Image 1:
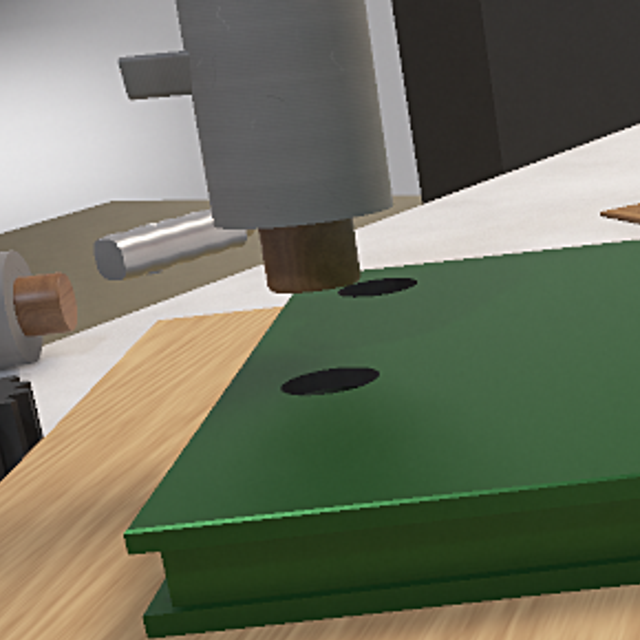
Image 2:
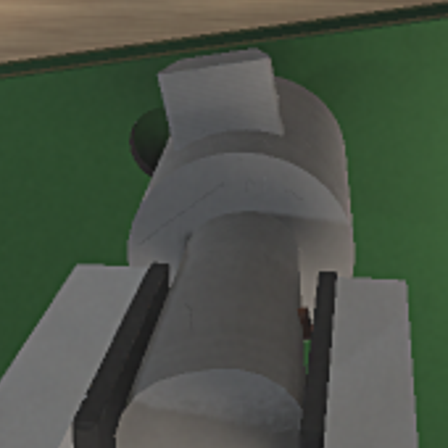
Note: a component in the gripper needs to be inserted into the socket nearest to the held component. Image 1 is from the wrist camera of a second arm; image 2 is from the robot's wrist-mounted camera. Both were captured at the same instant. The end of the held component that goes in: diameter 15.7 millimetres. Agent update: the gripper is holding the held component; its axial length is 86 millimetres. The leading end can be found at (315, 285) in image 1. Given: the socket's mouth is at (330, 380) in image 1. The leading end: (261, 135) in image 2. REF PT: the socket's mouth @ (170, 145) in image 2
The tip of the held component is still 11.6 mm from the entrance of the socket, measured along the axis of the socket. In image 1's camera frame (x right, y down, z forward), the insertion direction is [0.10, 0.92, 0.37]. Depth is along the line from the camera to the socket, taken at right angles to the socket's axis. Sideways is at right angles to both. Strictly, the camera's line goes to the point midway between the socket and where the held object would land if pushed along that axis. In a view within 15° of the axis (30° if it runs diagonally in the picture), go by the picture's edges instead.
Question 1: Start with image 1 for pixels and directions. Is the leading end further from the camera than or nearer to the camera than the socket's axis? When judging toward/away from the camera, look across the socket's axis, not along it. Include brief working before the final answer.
Image 1: leading end at (315, 285), socket at (330, 380)
Image 2: leading end at (261, 135), socket at (170, 145)
Let g be the gap along the axis, d the offset away from image 1's camera, and s the offset to the right in image 1
s ≈ 0.3 mm
In image 1 it looks 16.3 mm out along the axis: 0.97 g + 0.25 d = 16.3
In image 2 it looks -9.8 mm out along the axis: 0.4 g - 0.72 d + 0.58 s = -9.8
Solving: g = 11.6 mm, d = 20.3 mm
=> Further
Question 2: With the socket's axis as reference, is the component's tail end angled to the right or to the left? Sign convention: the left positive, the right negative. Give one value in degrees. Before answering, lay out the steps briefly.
Leading end at (315, 285)
30 mm back along its center line: (287, 103)
If it were straight, that would be at (282, 104)
The difference has a component of 4.5 px to the right
At about 6.21 px/mm, that's 4.5 / 6.21 = 0.7 mm
Its tail end leans asin(0.7 / 30) = 1° that way, so its leading end points to the left
=> -1
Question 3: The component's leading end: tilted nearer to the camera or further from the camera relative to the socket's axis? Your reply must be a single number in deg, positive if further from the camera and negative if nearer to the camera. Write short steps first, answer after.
If it were straight, the component would be seen about 79° from end-on
It's seen about 82° from end-on
Its tail end leans 82 - 79 = 3° further from the camera, so its leading end points nearer to the camera
=> -3
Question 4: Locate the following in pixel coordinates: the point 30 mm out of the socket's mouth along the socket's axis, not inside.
(296, 194)
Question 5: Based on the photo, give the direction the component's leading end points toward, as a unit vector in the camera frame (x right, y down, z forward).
[0.09, 0.95, 0.31]
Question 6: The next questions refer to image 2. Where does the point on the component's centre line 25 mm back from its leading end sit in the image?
(253, 188)
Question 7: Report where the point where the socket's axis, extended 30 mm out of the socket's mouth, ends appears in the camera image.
(132, 207)
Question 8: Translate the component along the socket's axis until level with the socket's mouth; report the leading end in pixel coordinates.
(268, 115)
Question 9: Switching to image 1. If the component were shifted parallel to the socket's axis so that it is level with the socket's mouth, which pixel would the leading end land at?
(327, 351)
